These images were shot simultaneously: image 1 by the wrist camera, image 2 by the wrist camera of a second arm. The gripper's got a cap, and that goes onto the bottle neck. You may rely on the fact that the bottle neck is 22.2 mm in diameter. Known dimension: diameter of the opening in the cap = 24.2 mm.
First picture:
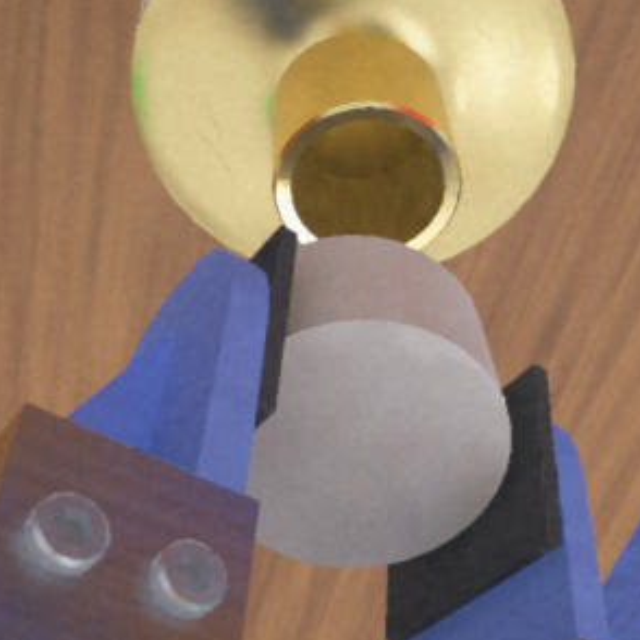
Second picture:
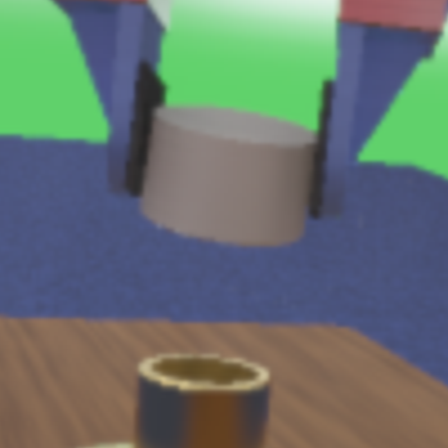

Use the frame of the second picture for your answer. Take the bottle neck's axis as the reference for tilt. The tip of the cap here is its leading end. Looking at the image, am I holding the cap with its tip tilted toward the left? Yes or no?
Yes

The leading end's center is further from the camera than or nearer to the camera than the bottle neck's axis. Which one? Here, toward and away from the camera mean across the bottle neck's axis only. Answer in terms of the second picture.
Further

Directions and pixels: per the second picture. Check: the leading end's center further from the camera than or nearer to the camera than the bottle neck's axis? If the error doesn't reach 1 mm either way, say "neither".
Further

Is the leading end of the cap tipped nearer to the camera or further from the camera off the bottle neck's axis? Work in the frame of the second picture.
Further
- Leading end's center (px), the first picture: (350, 355)
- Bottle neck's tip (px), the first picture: (368, 189)
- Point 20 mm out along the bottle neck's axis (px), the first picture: (381, 293)
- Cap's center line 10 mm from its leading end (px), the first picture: (355, 410)
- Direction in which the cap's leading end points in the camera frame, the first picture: [-0.10, -0.52, 0.85]
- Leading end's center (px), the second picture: (221, 221)
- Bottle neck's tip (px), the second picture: (205, 370)
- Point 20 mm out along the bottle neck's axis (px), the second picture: (215, 251)
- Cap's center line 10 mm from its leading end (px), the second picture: (231, 163)
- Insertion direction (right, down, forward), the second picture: [-0.08, 0.98, 0.16]
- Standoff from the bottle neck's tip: 24.2 mm
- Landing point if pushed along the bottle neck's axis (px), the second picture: (209, 362)
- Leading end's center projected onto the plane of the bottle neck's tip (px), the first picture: (339, 224)

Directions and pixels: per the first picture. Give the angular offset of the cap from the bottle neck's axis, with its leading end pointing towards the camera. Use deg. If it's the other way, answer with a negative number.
-8.6

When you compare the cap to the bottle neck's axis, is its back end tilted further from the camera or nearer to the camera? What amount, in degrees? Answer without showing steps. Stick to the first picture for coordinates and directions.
8.6 degrees nearer

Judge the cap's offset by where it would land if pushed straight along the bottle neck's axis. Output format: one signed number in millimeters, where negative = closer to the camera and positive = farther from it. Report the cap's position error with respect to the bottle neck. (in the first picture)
4.3
